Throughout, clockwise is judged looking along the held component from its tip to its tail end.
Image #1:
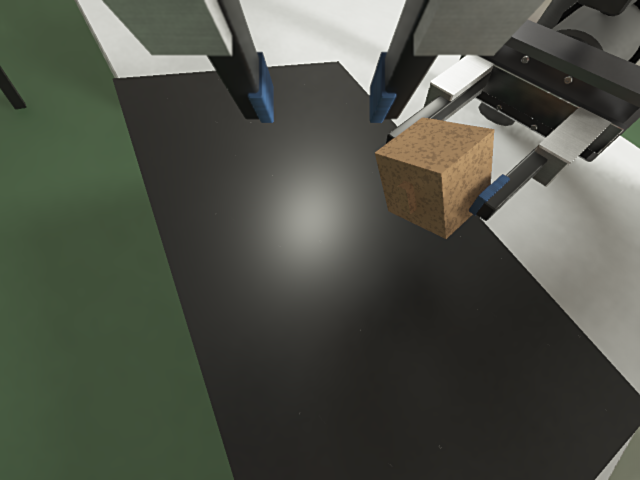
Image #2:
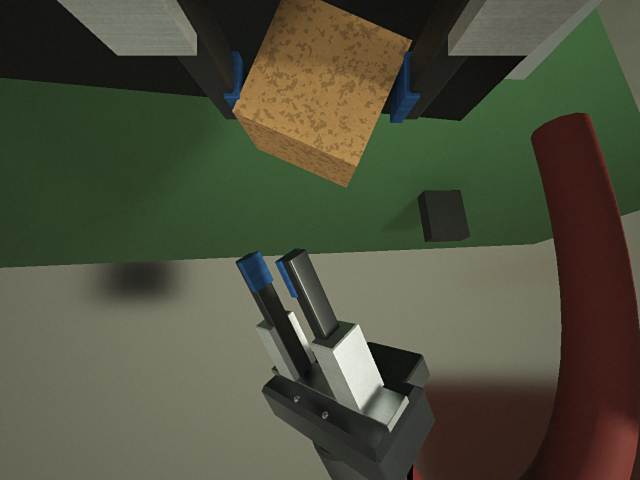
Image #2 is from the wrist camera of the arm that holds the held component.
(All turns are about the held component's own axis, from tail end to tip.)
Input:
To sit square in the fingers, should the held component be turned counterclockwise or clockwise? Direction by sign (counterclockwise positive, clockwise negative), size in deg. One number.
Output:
-23.7

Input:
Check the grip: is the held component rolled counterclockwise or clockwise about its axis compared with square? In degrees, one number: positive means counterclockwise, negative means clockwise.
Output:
23.7

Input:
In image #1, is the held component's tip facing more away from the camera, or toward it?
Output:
Toward
